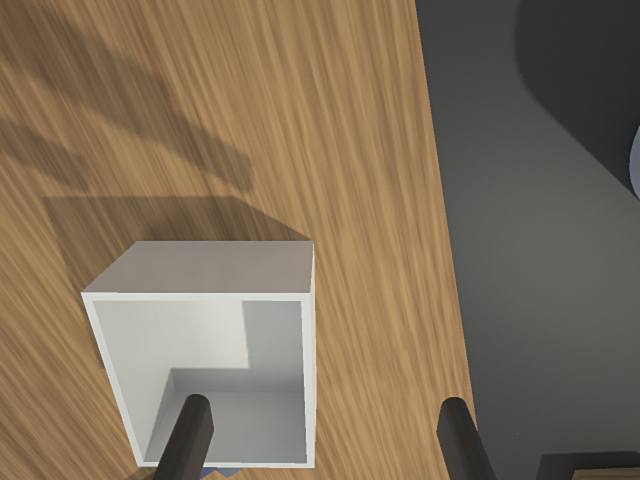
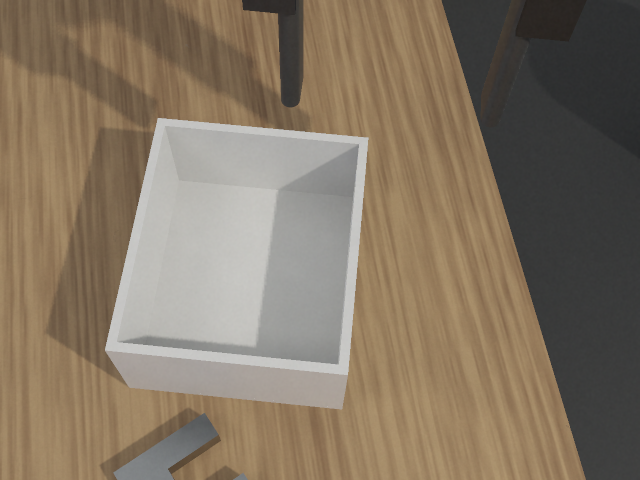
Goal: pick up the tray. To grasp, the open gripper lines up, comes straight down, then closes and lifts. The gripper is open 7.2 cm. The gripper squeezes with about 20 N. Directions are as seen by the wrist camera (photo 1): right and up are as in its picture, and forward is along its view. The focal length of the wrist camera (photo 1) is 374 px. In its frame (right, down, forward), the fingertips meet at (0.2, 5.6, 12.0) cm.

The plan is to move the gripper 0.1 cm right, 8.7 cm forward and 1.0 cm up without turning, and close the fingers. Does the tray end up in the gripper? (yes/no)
yes
